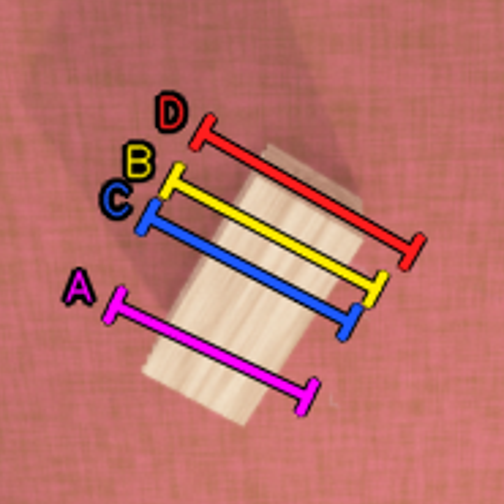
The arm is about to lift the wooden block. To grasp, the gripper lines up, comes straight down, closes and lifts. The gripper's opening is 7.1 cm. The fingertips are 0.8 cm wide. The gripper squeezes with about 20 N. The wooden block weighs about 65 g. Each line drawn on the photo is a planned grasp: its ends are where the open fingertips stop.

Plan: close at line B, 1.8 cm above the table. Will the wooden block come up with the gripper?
Yes.
